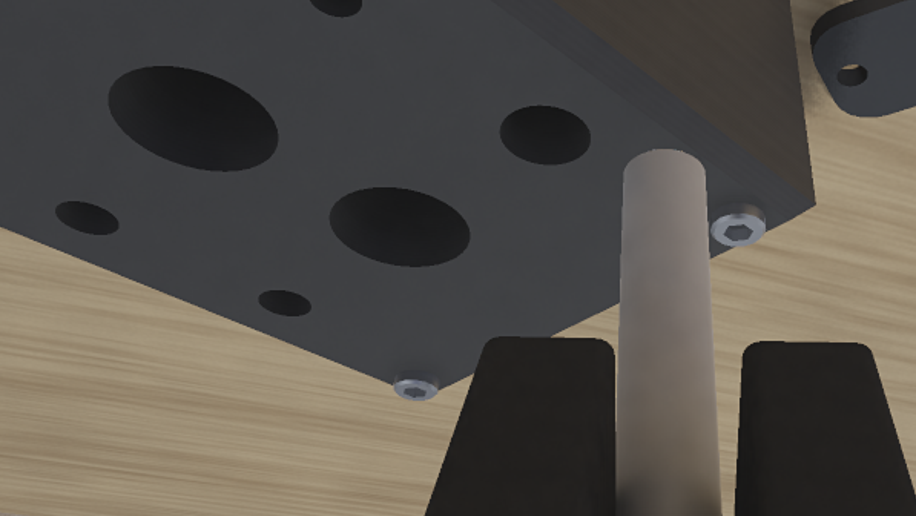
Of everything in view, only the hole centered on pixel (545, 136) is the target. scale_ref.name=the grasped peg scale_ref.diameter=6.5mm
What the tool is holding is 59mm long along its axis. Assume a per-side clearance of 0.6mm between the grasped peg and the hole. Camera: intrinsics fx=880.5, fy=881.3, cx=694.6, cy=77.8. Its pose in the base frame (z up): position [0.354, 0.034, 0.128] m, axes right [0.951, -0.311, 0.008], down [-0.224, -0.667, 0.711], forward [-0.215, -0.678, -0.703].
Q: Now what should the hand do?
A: Move the grasped peg 10.0 mm left and 2.9 mm away from the camera. Then guide it straight in.
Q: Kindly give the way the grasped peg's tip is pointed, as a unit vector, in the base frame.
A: [-0.02, 0.01, -1.00]
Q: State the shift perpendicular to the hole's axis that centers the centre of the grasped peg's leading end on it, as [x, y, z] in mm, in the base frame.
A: [-10.3, 1.6, 0.0]
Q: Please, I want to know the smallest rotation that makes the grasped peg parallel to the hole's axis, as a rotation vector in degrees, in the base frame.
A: [-1, -1, 0]
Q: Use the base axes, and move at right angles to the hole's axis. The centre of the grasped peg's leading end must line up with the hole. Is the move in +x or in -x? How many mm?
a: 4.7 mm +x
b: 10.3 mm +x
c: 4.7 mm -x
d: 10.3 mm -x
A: d
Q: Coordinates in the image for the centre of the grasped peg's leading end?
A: (664, 171)
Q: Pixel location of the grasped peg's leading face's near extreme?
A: (668, 148)
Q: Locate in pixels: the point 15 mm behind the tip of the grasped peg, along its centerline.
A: (665, 345)
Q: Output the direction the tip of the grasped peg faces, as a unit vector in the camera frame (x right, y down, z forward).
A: [-0.03, -0.71, 0.70]
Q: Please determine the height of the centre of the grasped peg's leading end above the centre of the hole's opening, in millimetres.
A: 5.2
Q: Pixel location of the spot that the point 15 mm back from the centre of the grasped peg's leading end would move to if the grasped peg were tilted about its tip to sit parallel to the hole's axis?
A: (660, 344)
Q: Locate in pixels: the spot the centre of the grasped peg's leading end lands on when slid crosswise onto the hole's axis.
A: (538, 184)
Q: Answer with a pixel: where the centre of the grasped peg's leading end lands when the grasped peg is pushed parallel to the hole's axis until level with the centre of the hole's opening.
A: (665, 122)
